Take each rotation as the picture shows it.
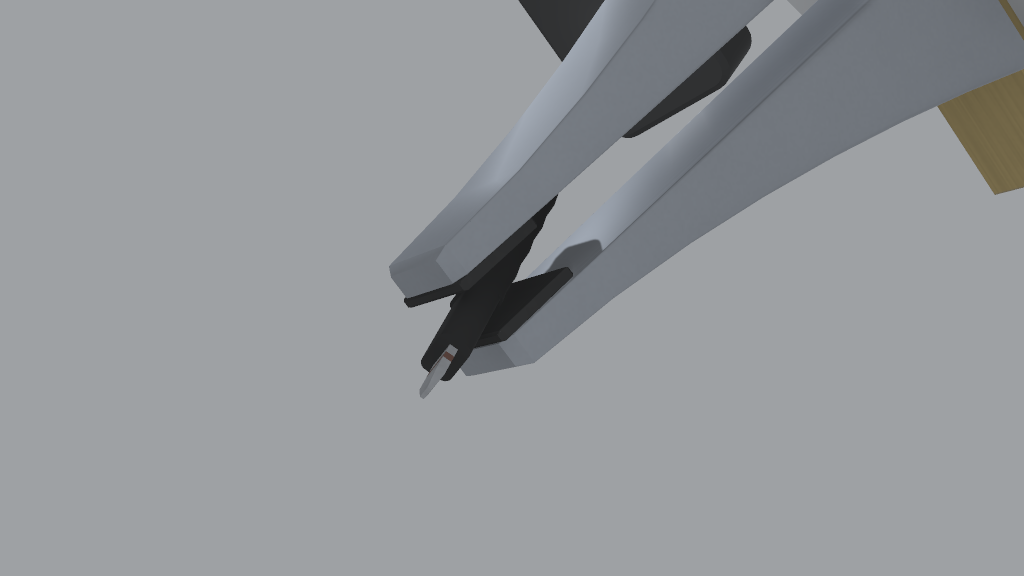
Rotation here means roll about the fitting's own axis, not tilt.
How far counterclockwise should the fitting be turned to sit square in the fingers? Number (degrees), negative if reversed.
-19

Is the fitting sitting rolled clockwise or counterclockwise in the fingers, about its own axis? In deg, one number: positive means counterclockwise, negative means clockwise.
19
